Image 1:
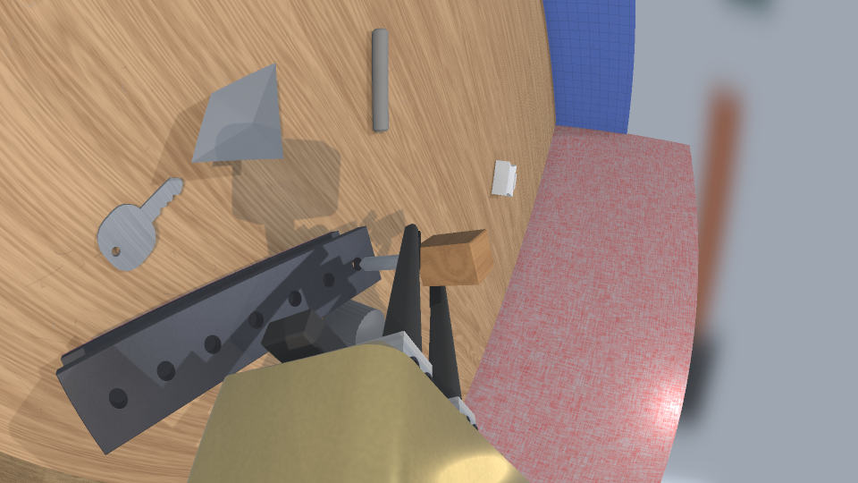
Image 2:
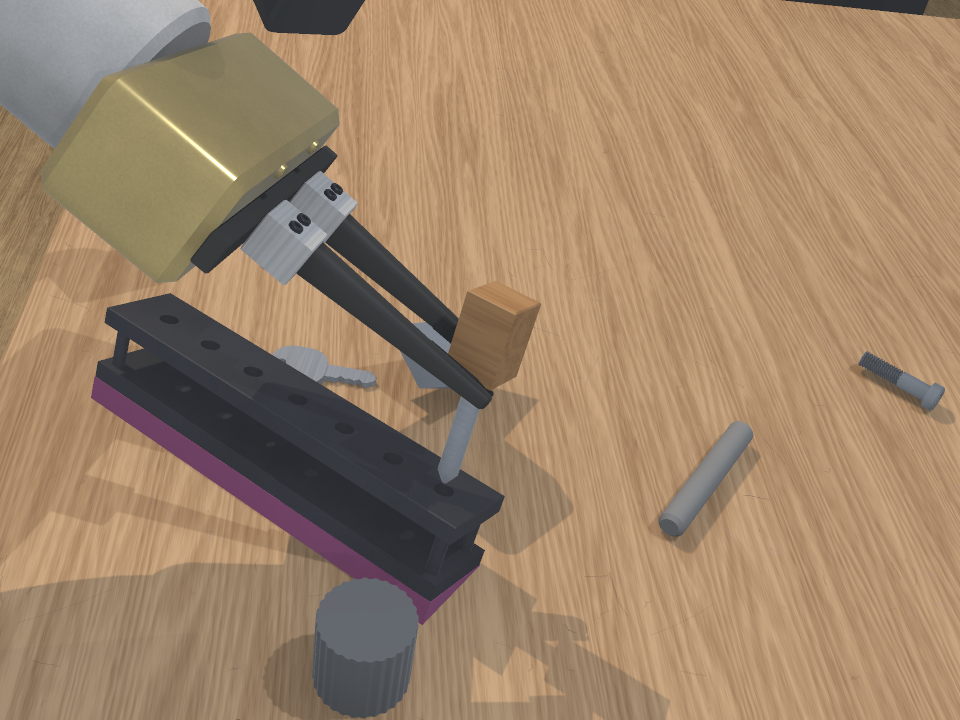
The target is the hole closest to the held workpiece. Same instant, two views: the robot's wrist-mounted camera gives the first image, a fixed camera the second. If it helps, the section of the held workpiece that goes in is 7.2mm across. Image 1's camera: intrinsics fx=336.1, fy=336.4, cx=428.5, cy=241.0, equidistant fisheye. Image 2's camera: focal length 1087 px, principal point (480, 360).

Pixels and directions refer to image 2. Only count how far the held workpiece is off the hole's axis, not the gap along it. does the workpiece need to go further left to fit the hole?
no

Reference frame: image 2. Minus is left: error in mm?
-0.7 mm

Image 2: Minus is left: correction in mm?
0.7 mm
